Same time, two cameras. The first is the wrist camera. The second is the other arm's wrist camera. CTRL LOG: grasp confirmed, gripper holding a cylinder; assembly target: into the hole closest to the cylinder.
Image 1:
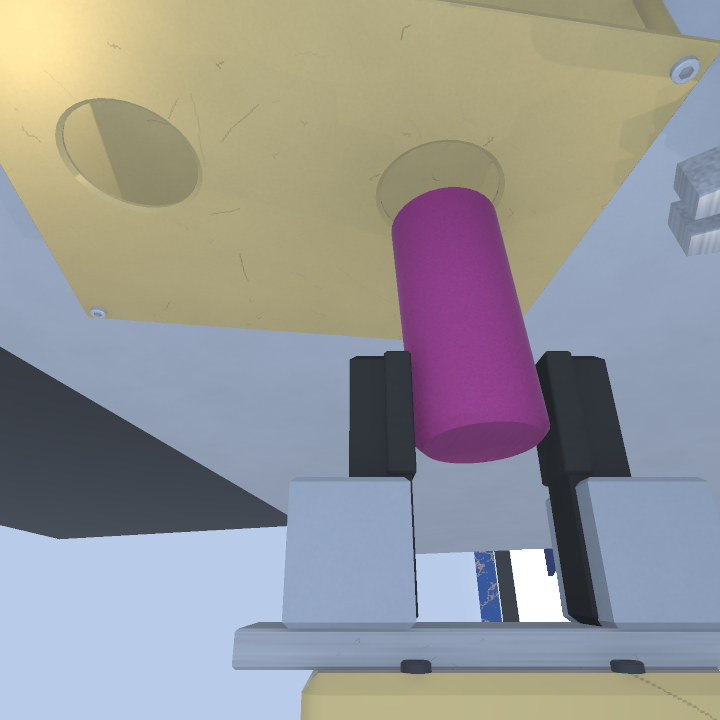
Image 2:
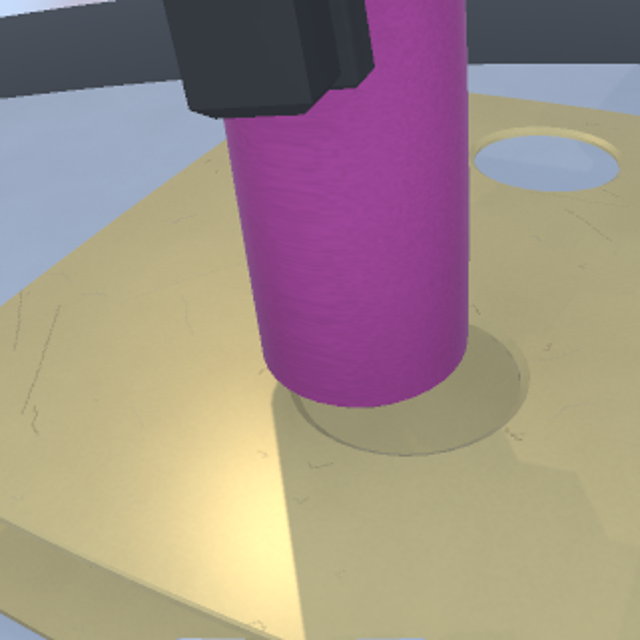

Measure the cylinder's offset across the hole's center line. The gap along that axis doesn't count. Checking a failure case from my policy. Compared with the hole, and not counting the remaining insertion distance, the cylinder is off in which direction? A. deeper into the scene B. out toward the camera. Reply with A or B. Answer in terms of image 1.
A

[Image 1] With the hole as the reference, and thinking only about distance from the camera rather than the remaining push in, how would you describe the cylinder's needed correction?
Closer to the camera

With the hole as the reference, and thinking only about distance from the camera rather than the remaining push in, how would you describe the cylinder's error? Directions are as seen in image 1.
Further from the camera than the target

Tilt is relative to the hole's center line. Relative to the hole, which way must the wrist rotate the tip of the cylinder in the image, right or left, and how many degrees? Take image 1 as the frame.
Right, 3 degrees

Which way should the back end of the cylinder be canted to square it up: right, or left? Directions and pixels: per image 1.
It should be canted left.
